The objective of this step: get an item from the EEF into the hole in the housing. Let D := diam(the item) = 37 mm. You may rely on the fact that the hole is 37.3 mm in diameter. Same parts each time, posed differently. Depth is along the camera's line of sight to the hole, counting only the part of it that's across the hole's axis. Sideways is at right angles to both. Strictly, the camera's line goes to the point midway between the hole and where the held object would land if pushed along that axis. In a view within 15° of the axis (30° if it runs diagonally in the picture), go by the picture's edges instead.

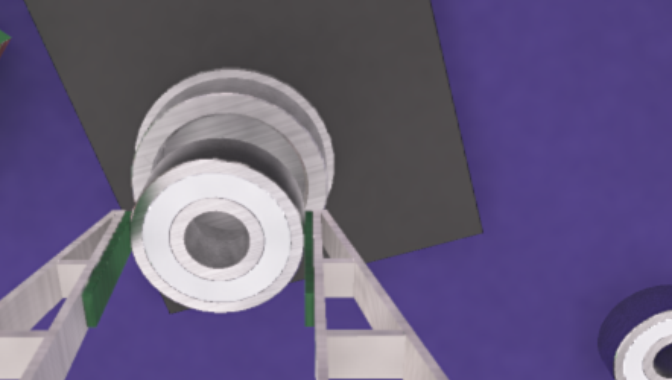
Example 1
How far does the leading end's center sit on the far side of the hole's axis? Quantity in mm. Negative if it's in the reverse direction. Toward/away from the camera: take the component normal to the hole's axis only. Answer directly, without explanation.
0.0

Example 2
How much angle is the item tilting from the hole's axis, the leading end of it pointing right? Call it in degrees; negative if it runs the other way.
0.0

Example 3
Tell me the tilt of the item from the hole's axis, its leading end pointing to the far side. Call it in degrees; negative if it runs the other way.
0.0

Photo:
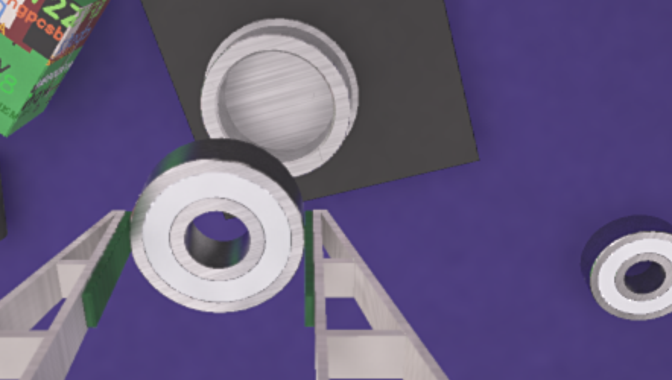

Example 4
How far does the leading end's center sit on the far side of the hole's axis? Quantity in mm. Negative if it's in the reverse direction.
2.9

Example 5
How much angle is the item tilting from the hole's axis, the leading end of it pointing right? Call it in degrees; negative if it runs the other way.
-6.4

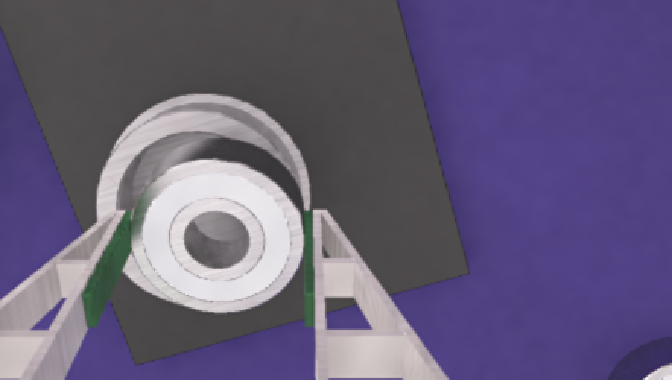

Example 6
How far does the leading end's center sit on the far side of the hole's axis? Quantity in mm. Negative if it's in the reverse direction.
-4.0

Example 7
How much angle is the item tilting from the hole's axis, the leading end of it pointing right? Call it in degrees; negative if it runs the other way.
-4.9

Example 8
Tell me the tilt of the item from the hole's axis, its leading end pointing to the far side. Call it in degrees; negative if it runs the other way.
-9.0

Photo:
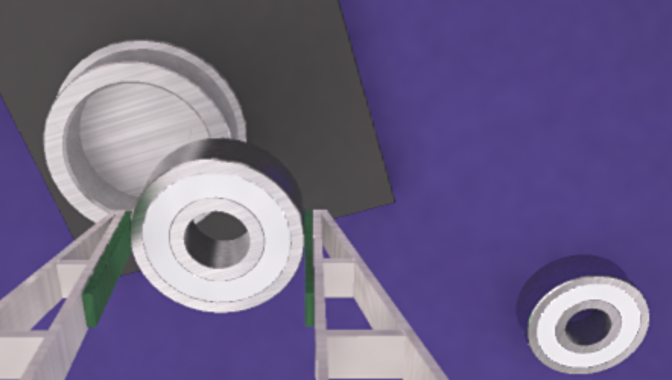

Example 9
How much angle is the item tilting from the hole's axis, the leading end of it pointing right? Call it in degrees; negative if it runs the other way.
0.1

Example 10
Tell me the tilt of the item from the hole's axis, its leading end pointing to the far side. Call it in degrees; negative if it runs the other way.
0.2

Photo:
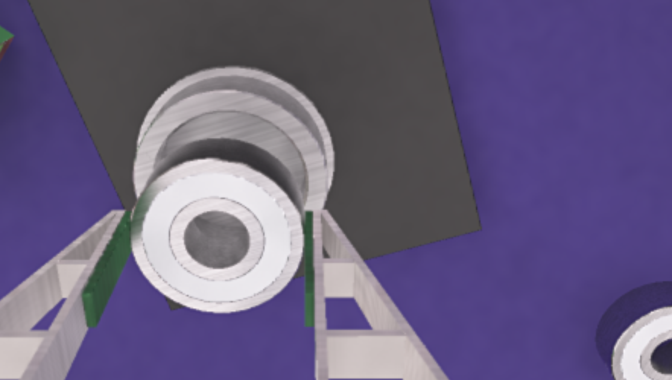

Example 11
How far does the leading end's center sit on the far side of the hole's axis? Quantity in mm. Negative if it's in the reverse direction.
0.1

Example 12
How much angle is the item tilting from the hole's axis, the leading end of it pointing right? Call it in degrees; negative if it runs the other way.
0.0

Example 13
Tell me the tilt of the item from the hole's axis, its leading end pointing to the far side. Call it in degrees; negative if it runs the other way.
0.1

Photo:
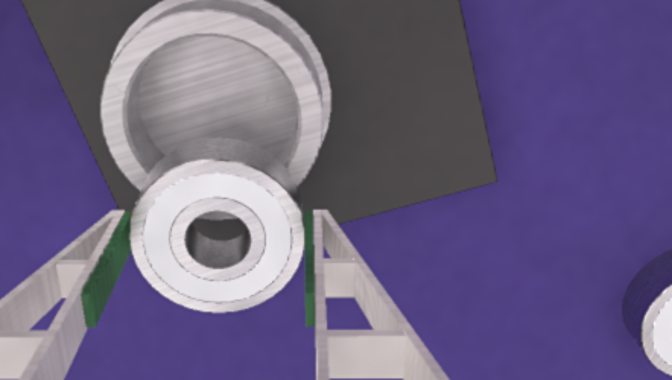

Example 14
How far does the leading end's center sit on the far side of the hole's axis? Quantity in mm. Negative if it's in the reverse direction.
20.0

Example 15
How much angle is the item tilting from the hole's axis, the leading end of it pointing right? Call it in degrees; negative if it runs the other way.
-3.0

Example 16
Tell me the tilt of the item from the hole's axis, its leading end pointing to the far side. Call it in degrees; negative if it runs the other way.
1.2

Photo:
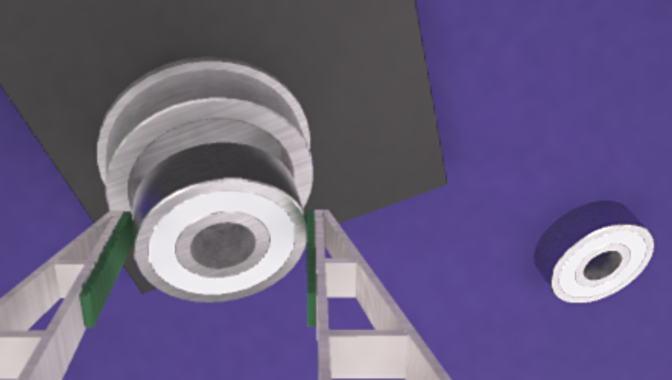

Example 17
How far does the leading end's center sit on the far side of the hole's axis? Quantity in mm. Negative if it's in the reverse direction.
0.0

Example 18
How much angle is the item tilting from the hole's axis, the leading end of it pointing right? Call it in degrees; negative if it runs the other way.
0.5

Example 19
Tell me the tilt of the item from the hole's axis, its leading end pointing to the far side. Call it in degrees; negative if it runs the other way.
-2.6

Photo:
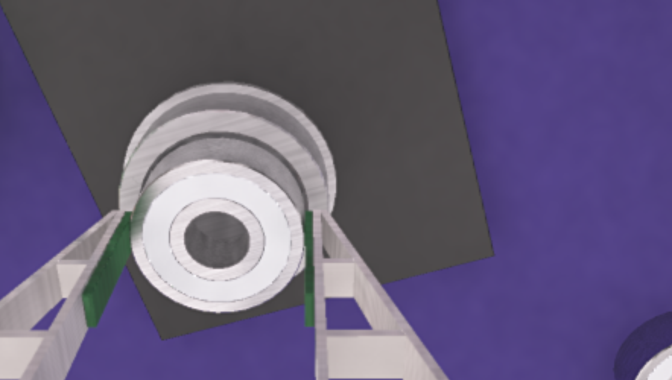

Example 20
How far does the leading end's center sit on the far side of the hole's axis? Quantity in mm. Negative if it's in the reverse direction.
-0.1

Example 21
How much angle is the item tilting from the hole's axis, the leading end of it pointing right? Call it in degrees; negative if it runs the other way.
-0.3

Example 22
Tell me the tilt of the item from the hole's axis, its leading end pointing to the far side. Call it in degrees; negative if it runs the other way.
-0.3
